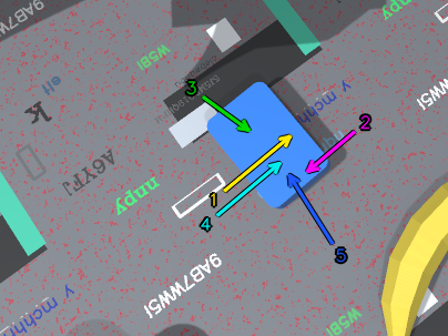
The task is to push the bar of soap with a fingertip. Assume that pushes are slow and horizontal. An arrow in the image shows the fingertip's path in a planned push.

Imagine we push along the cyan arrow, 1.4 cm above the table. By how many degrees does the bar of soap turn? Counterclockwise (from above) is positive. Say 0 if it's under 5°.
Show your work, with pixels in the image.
The push goes from (217, 214) to (279, 163).
In the image, it goes mostly right.
The center of mass is at (269, 145).
The push's line passes below the center of mass.
Pushing right, below the center of mass, turns it counterclockwise.
Answer: 24
